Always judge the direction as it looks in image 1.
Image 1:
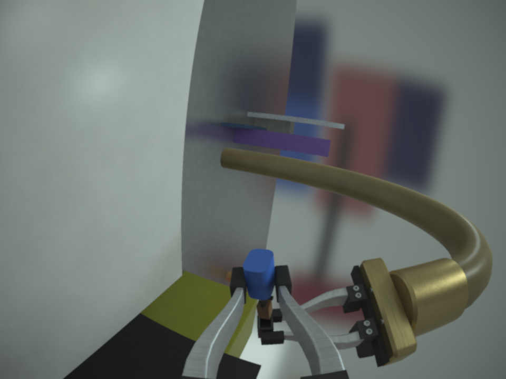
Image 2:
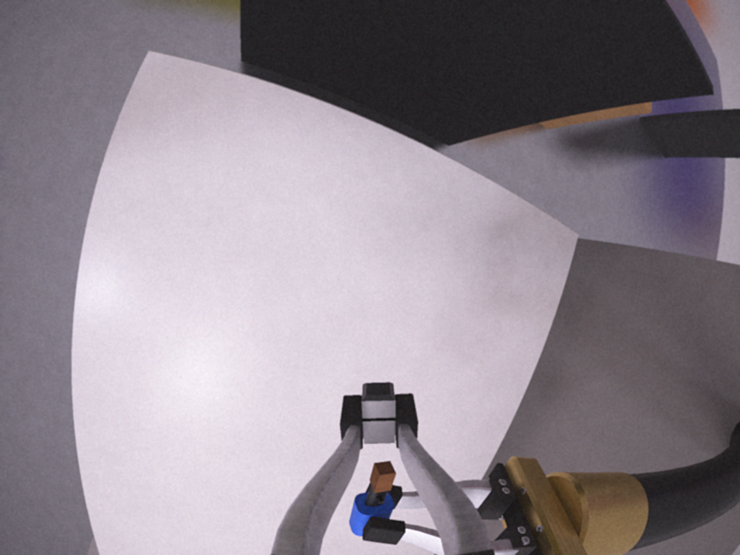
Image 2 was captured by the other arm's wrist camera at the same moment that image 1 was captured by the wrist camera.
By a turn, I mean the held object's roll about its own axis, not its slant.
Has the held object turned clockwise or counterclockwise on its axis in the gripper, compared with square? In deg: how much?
18° clockwise
